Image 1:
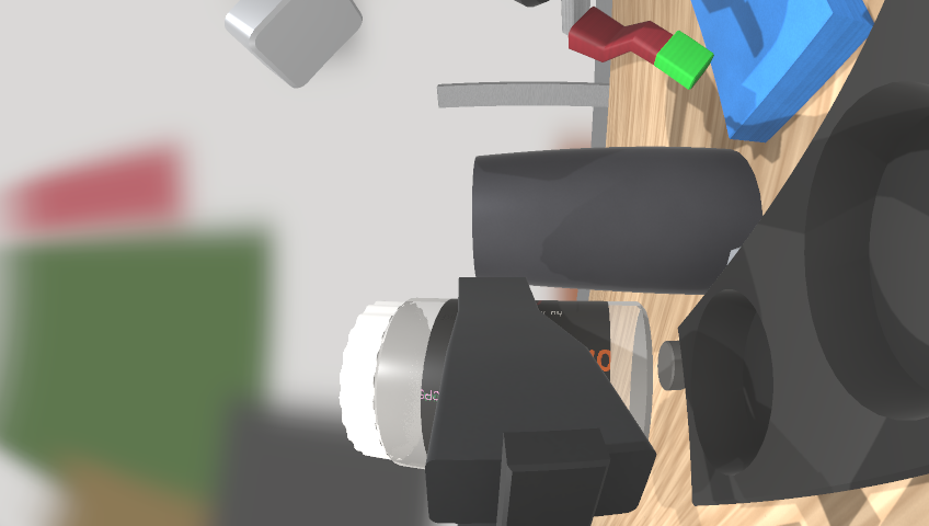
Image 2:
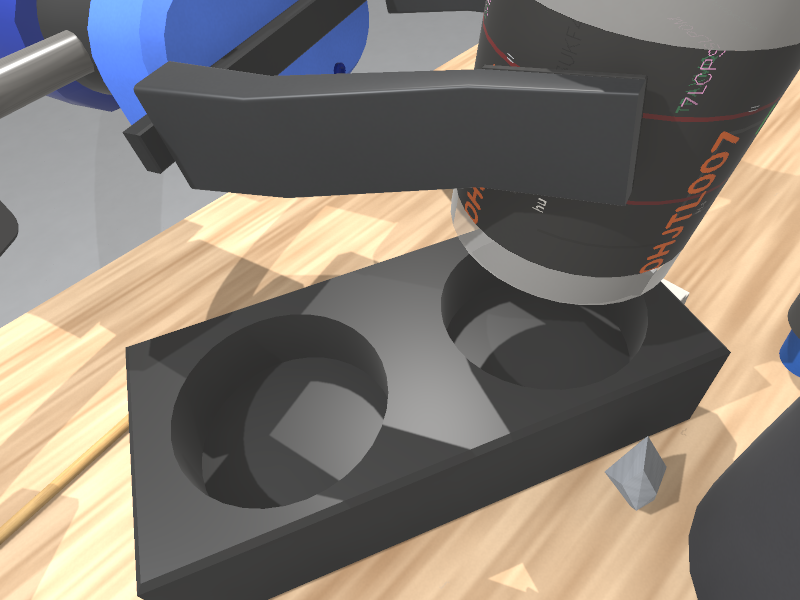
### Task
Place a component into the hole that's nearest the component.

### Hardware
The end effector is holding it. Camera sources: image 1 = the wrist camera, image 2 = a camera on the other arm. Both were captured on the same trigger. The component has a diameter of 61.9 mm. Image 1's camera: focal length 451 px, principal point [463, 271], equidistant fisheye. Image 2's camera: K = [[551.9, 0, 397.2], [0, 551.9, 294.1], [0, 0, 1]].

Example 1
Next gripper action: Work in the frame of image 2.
Swing the component's tail end 9 degrees left, pivoting on its leading end. Move the component 1.5 mm left and 2.9 mm to the near side. Then push it straight in.

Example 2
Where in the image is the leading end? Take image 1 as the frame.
[639, 393]

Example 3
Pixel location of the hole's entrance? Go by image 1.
[725, 382]

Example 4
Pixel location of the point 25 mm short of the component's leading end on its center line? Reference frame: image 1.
[566, 391]

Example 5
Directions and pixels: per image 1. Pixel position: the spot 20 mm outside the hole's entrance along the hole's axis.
[673, 385]

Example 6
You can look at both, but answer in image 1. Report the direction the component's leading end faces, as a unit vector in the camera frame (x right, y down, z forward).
[0.96, 0.01, -0.26]

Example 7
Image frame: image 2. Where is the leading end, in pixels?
[558, 223]

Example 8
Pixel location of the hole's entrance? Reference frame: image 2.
[541, 303]

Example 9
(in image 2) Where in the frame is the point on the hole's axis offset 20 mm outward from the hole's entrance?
[547, 259]

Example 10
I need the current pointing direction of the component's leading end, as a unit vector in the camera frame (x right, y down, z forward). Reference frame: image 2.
[-0.06, 0.64, 0.77]

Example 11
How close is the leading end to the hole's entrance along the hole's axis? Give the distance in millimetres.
31.6 mm

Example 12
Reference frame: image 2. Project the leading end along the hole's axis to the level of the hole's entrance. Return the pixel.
[546, 297]

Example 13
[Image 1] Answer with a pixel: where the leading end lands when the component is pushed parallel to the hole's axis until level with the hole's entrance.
[722, 388]
